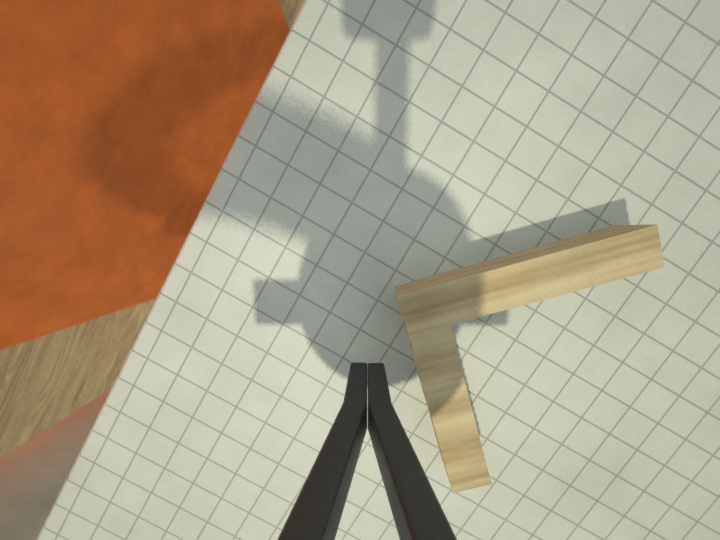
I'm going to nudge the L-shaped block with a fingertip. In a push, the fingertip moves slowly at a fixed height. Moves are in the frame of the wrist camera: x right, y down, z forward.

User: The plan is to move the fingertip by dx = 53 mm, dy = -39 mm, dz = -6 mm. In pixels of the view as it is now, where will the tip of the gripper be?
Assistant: (480, 298)

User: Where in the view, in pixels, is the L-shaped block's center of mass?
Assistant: (485, 330)

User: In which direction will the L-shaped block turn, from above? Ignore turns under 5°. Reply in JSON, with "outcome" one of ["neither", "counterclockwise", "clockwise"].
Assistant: {"outcome": "clockwise"}

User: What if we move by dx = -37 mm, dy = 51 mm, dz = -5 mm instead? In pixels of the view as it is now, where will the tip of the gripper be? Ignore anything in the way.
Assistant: (290, 487)

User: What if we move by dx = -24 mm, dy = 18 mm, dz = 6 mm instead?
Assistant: (321, 408)

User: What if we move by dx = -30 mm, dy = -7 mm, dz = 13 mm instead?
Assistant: (310, 354)
